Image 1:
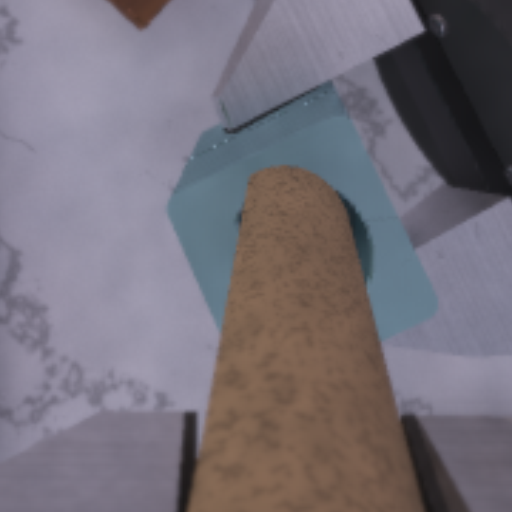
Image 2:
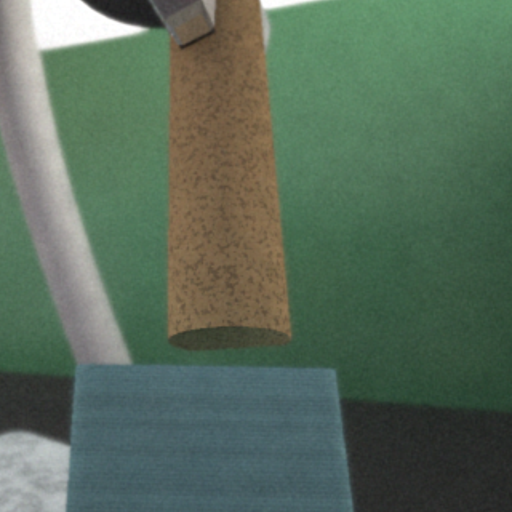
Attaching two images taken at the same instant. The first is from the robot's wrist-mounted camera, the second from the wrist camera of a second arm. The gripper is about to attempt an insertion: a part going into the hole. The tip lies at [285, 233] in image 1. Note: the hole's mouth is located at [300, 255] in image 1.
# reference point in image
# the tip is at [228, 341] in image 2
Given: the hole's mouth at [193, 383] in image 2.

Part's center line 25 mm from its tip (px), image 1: [285, 297]
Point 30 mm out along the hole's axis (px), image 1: [306, 337]
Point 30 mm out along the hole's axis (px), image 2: [190, 215]
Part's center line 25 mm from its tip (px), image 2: [222, 207]
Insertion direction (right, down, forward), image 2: [-0.02, 0.93, -0.36]
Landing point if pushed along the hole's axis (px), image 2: [230, 384]
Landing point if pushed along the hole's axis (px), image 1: [284, 220]
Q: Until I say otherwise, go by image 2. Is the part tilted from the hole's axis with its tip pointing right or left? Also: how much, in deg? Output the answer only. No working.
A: 0°
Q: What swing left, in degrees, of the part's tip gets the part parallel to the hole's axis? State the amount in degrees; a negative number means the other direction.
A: 0
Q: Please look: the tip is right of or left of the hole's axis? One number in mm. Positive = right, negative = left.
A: 5.7
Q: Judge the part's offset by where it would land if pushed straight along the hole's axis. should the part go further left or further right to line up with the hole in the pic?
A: further left
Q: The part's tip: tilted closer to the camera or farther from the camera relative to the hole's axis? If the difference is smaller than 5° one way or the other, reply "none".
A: none
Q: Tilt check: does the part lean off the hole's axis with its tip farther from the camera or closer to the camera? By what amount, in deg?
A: 0°
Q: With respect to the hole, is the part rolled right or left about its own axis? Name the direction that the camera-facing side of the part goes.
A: Left
